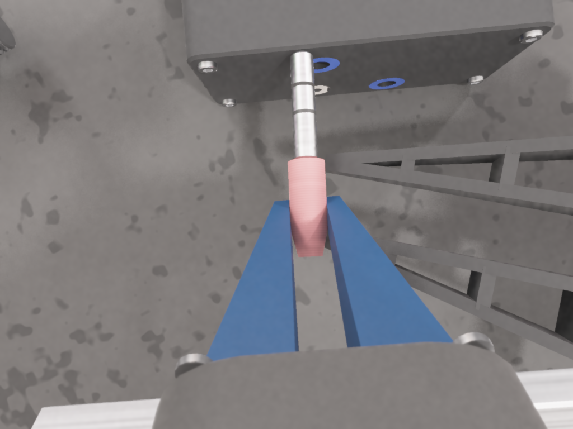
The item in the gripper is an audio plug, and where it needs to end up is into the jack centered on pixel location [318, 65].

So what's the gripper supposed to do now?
Swing the audio plug's tail end 2.2 degrees right and 5.1 degrees away from the camera, pivoting on its tip. Shift the audio plug 5 mm right and 12 mm away from the camera. Then slide it straight in.

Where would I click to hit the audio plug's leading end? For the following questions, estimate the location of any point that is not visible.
[301, 54]

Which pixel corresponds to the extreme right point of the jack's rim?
[330, 64]

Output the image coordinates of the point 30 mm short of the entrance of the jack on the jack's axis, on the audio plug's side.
[327, 165]

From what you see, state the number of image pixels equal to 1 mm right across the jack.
3.4

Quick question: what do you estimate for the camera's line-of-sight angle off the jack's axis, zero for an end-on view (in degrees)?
71.0 degrees

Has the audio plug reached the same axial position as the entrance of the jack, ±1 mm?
yes

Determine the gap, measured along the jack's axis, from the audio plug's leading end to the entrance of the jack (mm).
0 mm

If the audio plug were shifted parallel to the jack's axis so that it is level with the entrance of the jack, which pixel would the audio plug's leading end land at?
[301, 52]

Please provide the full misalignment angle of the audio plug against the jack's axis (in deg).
5.6 degrees
